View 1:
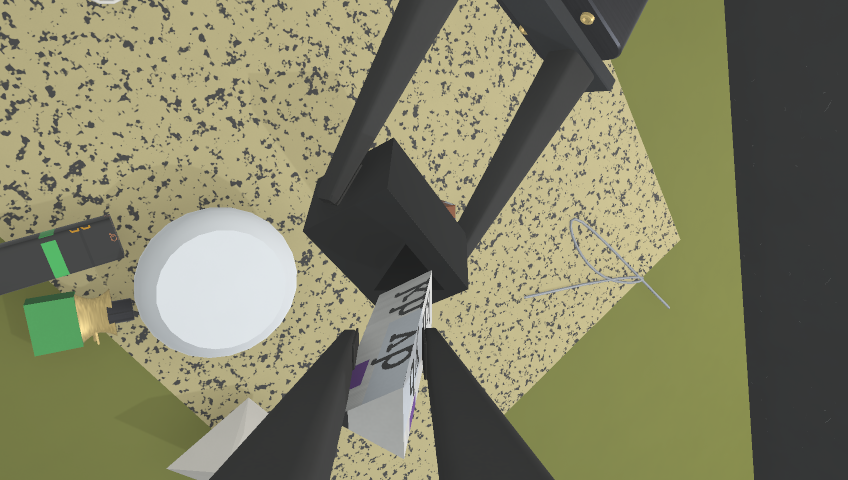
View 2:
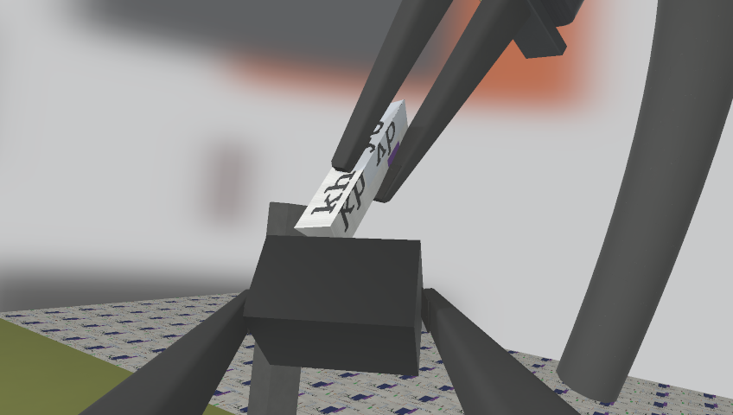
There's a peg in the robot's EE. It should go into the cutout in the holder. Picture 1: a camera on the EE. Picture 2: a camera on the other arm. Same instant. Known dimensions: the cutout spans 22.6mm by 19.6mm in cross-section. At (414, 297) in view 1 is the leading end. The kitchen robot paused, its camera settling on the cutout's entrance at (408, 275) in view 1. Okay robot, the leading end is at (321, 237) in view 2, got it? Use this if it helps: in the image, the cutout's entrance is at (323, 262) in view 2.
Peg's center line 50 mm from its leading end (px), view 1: (384, 399)
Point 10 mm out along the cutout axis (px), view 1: (406, 298)
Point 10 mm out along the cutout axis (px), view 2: (328, 236)
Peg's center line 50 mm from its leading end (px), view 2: (385, 129)
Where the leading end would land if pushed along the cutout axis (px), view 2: (316, 259)
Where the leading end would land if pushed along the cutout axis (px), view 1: (415, 277)
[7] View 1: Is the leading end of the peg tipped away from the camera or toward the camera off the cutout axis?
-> Away
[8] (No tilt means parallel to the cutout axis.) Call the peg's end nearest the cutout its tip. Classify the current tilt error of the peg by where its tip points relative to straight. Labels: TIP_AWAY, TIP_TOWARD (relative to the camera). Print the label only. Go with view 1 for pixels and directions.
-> TIP_AWAY
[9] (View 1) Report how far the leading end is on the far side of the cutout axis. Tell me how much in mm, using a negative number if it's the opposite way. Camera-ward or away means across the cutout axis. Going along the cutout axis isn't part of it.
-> 1
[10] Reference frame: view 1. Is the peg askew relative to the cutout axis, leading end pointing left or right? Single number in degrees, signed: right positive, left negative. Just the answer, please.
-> 6
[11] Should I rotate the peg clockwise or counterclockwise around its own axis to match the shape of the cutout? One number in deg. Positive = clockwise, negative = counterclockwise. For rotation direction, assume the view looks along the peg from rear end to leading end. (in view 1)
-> -31
